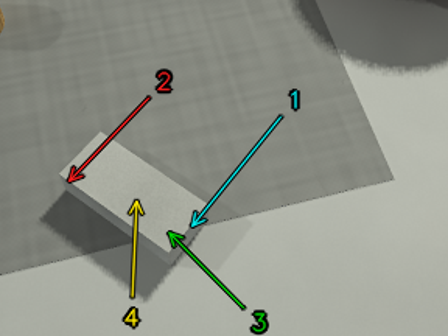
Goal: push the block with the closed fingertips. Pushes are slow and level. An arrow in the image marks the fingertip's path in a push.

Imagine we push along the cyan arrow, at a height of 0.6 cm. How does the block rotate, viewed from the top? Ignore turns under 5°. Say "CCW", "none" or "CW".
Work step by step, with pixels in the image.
The push goes from (280, 116) to (192, 225).
In the image, it goes mostly down.
The center of mass is at (134, 196).
The push's line passes right of the center of mass.
Pushing down, right of the center of mass, turns it clockwise.
Answer: CW
